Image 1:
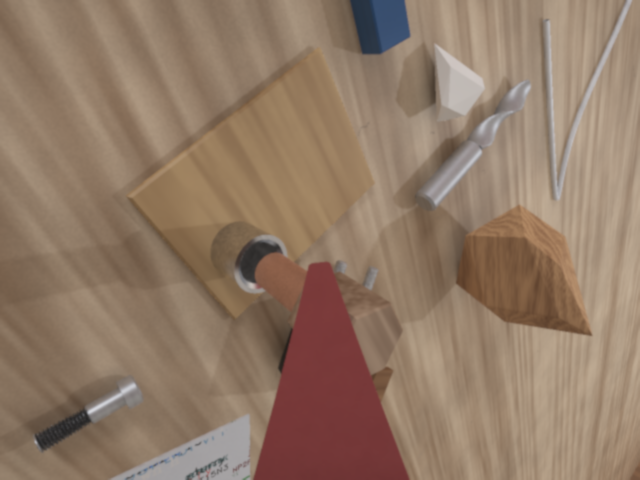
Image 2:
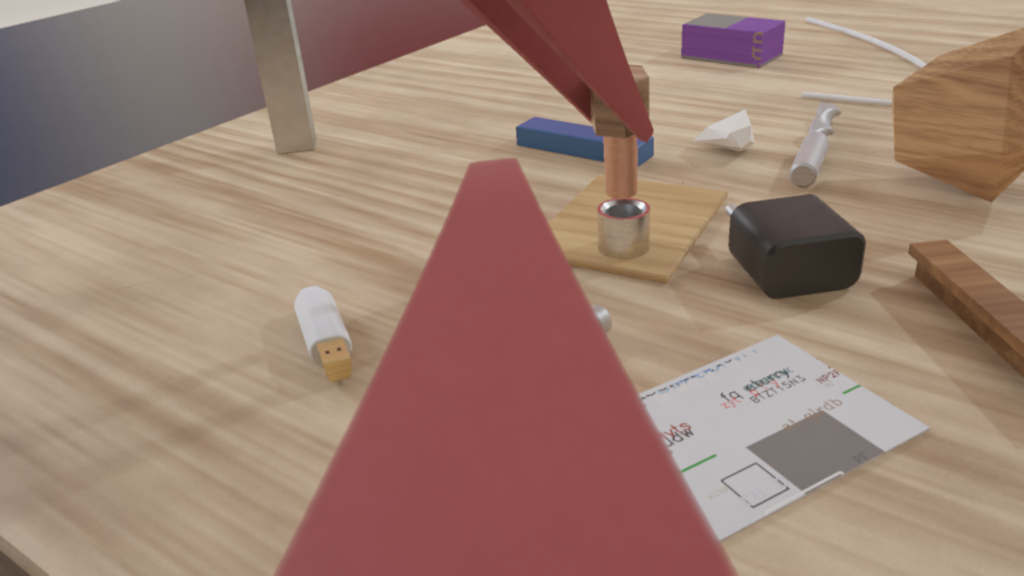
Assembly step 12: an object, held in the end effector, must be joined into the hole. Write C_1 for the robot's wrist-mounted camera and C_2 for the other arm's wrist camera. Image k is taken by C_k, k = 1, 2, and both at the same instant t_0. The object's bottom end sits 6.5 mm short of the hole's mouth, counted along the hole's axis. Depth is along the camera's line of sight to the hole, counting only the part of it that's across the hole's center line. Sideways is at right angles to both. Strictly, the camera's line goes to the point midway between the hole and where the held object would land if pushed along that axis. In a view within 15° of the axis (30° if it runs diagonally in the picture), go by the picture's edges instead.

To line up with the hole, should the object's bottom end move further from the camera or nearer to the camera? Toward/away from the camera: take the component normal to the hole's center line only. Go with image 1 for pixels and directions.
further

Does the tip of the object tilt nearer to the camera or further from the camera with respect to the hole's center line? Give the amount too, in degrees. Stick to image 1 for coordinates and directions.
further, 1°

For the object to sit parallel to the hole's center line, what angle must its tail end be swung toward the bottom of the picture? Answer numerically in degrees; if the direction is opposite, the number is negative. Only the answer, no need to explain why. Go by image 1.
-3

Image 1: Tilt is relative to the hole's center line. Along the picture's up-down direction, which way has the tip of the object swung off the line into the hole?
Upward
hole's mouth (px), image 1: [261, 264]
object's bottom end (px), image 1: [272, 270]
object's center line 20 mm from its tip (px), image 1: [311, 300]
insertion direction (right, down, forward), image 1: [-0.63, -0.29, 0.72]
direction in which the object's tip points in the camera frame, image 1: [-0.59, -0.33, 0.74]
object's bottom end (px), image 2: [621, 191]
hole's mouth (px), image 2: [623, 208]
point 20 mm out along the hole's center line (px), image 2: [623, 155]
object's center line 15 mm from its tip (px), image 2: [620, 152]
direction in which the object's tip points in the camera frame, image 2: [0.09, 0.83, 0.54]
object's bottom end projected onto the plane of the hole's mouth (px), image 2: [621, 208]
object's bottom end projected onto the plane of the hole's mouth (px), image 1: [260, 263]
